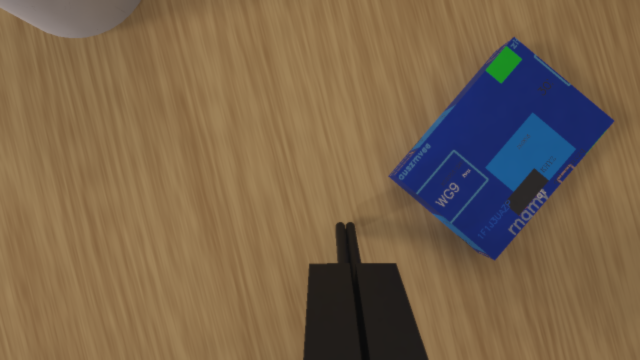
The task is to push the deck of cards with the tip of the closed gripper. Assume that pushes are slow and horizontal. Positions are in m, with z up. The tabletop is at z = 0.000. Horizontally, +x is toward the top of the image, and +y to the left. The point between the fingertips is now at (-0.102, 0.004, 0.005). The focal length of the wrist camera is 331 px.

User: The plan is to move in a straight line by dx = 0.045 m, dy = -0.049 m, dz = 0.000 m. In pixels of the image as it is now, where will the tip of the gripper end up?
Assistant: (444, 136)

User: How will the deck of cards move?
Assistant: It slides, and turns clockwise by about 20° (seen from above).
